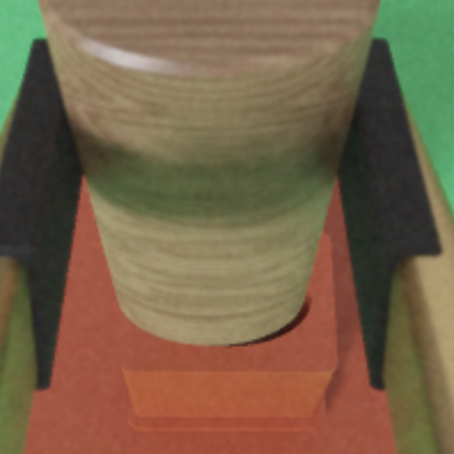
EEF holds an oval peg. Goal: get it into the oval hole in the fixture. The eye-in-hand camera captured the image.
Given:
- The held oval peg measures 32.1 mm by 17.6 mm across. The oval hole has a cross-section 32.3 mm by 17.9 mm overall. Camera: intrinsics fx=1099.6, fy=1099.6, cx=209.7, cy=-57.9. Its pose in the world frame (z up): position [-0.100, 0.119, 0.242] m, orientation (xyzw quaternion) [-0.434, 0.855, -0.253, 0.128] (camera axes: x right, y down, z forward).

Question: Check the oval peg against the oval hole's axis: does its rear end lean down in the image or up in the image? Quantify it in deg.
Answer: 0 degrees
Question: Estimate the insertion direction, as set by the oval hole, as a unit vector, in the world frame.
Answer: [0.00, 0.00, -1.00]
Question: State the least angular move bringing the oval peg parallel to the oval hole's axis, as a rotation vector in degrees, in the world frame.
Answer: [0, 0, 0]
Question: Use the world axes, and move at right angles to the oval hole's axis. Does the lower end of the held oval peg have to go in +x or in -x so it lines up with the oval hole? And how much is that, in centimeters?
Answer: +x, 0.29 cm
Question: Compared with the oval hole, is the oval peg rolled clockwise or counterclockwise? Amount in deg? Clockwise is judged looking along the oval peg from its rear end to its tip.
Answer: 0 degrees
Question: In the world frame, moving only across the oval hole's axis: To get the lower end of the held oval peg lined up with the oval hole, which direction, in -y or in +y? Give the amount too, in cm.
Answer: -y, 0.63 cm
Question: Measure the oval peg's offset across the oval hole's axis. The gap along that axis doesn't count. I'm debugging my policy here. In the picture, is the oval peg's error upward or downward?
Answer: Downward
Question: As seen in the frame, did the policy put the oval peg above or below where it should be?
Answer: Below
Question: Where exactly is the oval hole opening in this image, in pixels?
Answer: (228, 299)
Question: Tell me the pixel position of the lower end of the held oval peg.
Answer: (211, 293)
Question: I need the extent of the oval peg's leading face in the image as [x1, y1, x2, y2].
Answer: [123, 247, 298, 341]
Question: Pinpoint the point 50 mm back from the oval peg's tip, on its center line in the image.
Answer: (210, 188)
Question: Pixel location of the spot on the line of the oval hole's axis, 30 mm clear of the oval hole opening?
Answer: (230, 251)
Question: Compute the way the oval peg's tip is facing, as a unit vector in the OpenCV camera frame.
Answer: [0.00, 0.54, 0.84]
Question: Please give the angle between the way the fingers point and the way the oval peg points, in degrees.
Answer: 61 degrees
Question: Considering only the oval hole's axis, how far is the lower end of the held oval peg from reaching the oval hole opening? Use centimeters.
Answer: 2.62 cm
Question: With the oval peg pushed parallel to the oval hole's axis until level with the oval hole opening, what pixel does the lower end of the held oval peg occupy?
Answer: (210, 331)
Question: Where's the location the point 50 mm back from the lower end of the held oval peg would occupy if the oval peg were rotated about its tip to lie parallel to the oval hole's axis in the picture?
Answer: (211, 188)
